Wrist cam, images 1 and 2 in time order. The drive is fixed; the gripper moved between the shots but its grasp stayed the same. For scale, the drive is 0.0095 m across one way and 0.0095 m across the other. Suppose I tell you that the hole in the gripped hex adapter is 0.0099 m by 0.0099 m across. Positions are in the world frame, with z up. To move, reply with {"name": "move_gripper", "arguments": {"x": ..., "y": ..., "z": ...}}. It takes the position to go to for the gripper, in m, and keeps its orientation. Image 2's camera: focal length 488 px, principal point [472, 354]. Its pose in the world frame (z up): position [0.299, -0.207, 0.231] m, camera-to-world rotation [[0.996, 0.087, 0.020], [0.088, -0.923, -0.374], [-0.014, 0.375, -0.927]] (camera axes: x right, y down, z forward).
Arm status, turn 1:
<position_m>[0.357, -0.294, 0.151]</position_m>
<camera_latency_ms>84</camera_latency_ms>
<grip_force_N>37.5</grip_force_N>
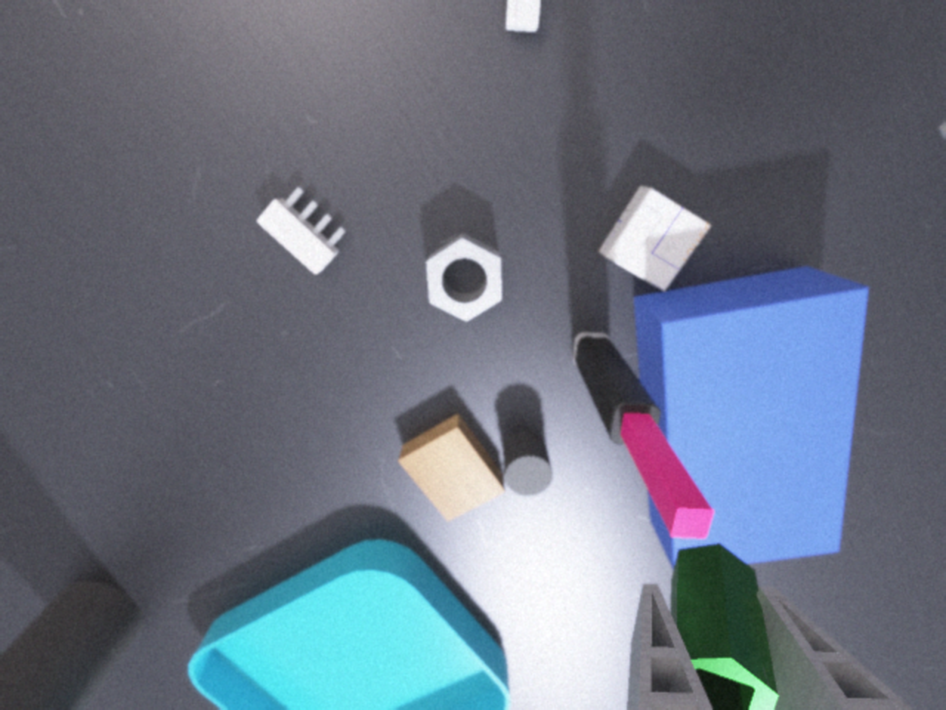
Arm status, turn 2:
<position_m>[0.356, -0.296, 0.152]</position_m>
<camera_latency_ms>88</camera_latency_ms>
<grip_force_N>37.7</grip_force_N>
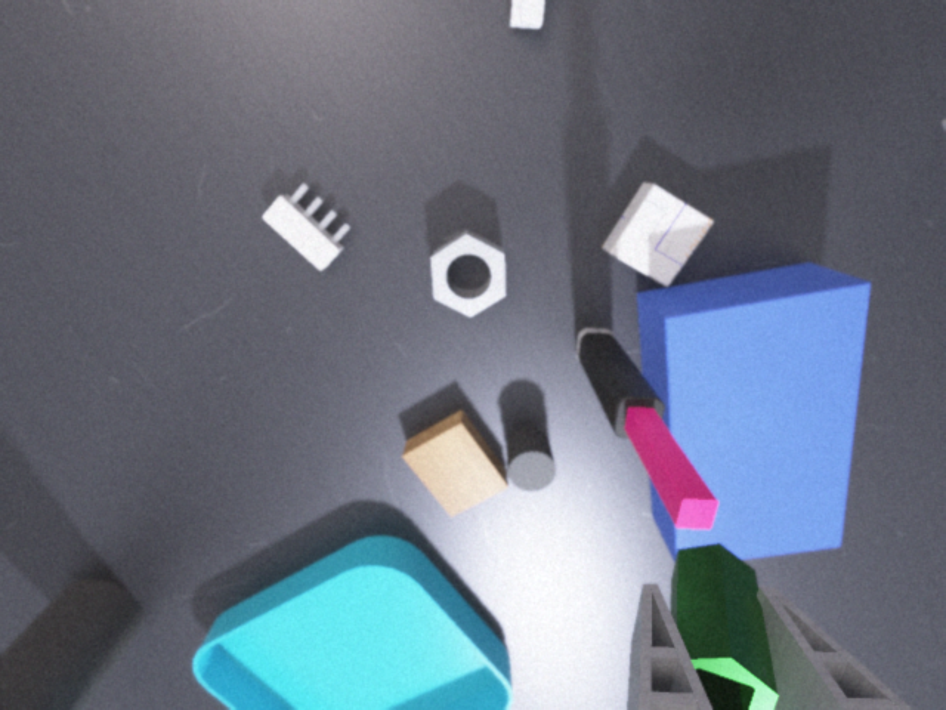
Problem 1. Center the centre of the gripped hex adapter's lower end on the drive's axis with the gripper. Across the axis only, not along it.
{"name": "move_gripper", "arguments": {"x": 0.357, "y": -0.291, "z": 0.152}}
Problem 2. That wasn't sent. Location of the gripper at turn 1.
[0.357, -0.294, 0.151]
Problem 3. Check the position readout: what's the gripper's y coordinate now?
-0.296
